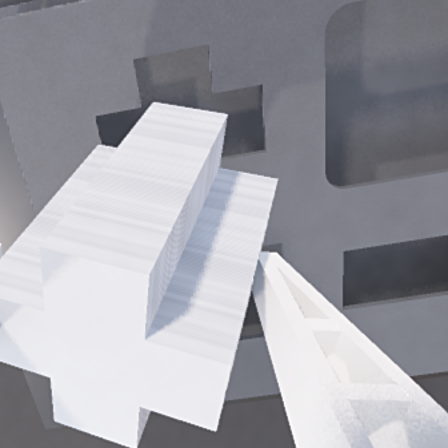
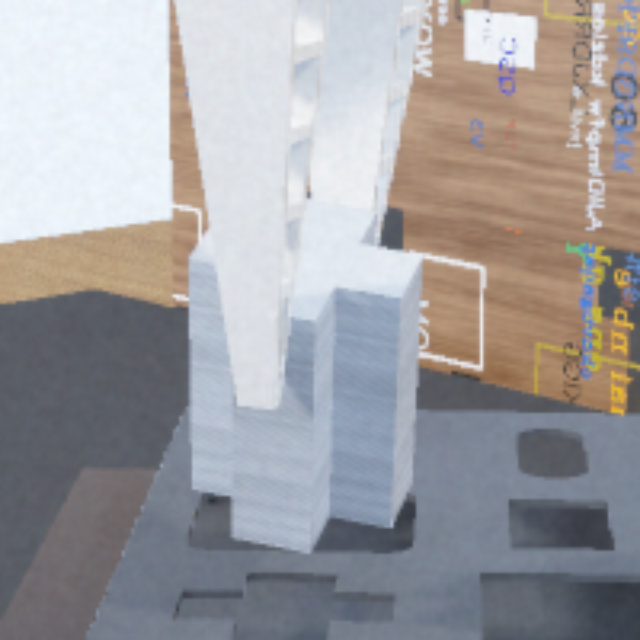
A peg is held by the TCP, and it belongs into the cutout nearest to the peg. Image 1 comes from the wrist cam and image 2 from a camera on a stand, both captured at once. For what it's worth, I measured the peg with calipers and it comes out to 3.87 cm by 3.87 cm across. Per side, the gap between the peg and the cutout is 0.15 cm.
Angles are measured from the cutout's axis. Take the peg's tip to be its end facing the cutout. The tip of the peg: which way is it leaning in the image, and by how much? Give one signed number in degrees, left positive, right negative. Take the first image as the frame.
-21°

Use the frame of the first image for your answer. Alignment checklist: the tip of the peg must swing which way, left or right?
left

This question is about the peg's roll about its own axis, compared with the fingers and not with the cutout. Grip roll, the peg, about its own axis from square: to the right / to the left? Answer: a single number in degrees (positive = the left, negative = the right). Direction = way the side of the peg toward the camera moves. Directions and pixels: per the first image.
1

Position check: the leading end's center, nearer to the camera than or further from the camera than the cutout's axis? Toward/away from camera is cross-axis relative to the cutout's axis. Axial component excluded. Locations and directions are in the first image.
Further

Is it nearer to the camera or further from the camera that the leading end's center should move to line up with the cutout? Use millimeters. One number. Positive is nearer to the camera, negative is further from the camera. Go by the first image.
3

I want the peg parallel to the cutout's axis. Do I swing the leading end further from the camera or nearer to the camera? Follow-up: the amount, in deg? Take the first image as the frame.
0°

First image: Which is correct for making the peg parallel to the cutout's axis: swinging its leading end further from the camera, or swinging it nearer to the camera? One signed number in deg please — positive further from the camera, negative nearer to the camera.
0

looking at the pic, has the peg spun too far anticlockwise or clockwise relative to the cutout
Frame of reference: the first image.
clockwise

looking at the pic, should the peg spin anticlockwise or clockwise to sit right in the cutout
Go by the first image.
anticlockwise

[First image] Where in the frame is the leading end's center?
[180, 191]

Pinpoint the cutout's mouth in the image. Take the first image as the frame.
[182, 134]

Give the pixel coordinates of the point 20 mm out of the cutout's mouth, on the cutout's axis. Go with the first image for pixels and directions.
[191, 165]

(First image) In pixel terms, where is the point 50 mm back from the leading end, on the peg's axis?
[94, 359]

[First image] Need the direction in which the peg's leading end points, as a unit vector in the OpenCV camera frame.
[0.35, -0.56, 0.75]

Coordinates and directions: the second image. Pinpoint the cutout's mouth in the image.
[285, 605]

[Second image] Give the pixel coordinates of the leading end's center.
[302, 485]

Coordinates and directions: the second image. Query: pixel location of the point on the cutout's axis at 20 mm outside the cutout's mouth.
[285, 505]

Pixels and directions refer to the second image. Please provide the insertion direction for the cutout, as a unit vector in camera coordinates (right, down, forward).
[-0.02, 0.95, 0.30]

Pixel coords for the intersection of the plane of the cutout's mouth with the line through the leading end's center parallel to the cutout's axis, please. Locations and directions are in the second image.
[302, 611]

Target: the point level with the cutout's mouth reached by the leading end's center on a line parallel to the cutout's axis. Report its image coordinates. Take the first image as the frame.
[171, 149]
